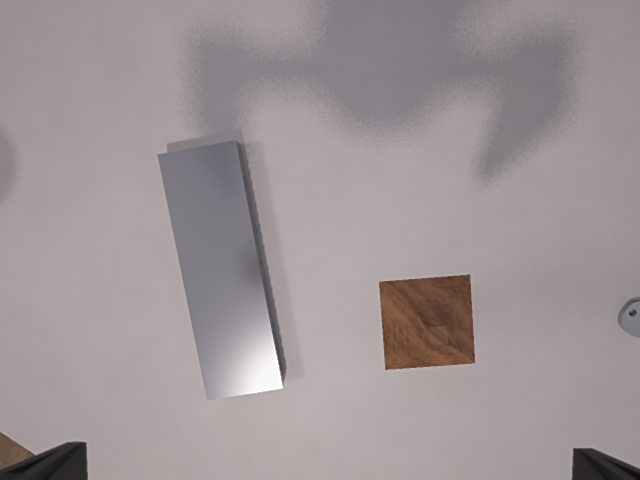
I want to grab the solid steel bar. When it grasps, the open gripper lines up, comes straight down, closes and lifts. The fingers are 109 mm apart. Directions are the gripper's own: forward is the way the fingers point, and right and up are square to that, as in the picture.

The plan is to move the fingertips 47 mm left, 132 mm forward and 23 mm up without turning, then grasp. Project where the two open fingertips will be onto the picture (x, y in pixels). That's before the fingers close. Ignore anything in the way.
(137, 275) and (342, 276)

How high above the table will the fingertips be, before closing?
8 mm

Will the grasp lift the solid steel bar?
Yes.

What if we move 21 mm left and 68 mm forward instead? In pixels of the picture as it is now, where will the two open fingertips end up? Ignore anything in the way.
(132, 359) and (415, 362)

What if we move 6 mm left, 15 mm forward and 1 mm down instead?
(95, 433) and (513, 438)

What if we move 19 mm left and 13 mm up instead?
(2, 407) and (488, 413)

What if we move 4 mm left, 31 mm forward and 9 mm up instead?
(131, 374) and (499, 378)
